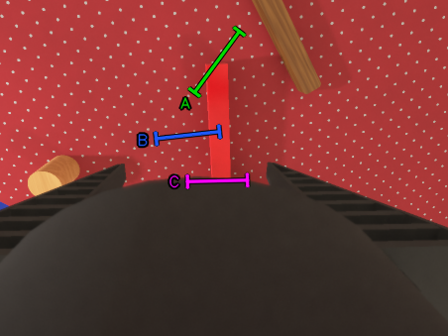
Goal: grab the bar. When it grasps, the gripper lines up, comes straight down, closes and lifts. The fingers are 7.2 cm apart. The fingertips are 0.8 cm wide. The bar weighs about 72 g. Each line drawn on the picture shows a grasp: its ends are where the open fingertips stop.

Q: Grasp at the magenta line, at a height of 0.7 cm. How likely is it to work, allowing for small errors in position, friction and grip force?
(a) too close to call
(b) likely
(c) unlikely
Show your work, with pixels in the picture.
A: Open fingertips: (187, 181) and (247, 180)
Way in: clear.
The fingers overlap it by 2.1 cm from their tips.
Width at the pads: 1.9 cm
Once gripped, the pads press on it head-on.
Weight: about 72 g
Center of mass: (218, 132), 6.4 cm horizontally from the middle of where it's gripped
The pads can hold that.
Answer: b
